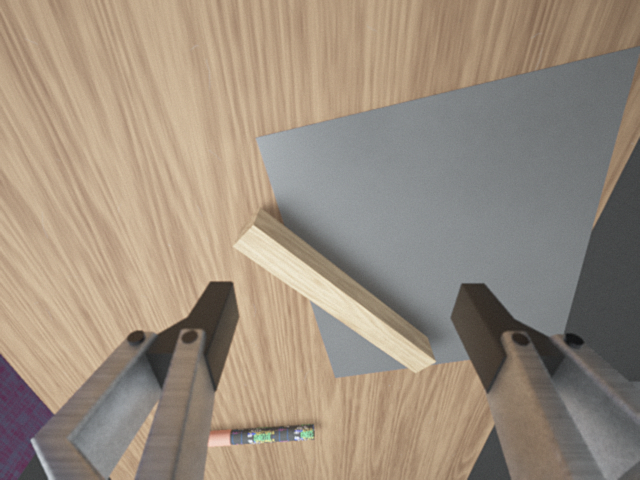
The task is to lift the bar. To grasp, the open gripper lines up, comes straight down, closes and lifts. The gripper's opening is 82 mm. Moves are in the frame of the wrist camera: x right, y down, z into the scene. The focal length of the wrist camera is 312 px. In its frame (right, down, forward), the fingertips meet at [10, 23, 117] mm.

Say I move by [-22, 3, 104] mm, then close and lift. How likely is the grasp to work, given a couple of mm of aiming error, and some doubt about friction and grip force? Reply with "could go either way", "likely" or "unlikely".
could go either way

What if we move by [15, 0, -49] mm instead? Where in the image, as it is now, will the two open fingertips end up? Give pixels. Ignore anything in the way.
[247, 342] and [619, 345]

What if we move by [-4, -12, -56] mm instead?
[138, 293] and [559, 295]
